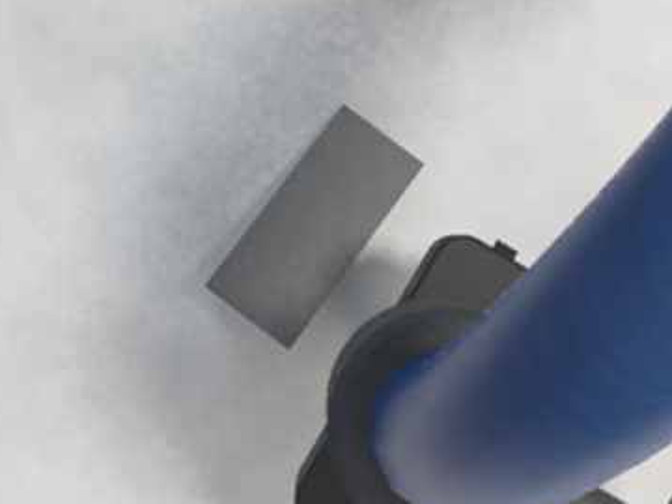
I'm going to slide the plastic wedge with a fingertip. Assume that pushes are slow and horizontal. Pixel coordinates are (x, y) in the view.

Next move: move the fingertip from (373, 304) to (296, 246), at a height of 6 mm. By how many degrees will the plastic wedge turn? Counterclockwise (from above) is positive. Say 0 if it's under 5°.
0
